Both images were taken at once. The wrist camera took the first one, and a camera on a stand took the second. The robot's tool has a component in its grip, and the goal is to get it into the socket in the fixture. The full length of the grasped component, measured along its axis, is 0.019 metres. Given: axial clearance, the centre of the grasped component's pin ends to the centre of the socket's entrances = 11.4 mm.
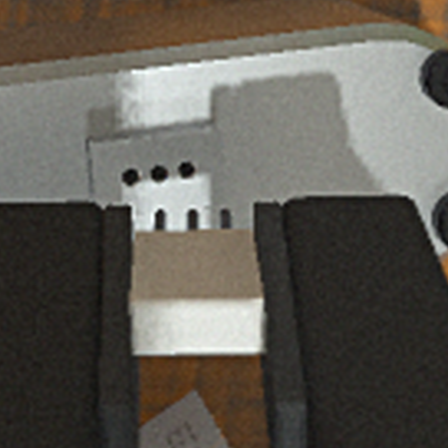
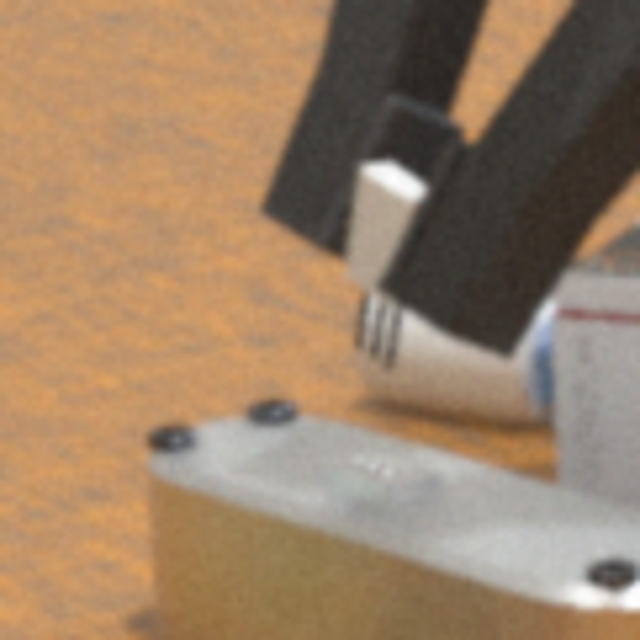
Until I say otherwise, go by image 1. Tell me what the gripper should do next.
Swing the component's rear end 13.8° to the right and 3.9° toward the top of the picture, pivoting on its tip. Then slide it straight in.
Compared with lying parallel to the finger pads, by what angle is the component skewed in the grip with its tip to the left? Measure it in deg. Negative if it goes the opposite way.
0.0
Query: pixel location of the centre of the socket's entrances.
(159, 173)
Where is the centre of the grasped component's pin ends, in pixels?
(192, 214)
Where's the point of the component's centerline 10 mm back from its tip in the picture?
(195, 268)
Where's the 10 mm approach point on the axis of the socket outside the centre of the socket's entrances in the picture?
(188, 208)
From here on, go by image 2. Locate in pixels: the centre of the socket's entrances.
(379, 468)
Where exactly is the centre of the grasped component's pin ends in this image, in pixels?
(373, 358)
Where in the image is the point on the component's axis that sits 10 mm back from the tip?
(387, 267)
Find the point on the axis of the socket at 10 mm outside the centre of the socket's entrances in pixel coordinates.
(374, 372)
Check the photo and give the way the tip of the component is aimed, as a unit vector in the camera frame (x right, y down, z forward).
[-0.18, 0.86, 0.47]
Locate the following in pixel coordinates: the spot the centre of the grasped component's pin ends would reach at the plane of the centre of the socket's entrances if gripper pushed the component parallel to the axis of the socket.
(379, 468)
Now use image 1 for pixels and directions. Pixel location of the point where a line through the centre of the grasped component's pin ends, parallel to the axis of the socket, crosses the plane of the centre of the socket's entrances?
(159, 174)
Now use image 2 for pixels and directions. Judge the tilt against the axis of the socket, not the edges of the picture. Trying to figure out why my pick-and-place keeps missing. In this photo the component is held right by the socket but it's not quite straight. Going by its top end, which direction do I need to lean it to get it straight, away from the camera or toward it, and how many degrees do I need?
Away from the camera, 9.5°
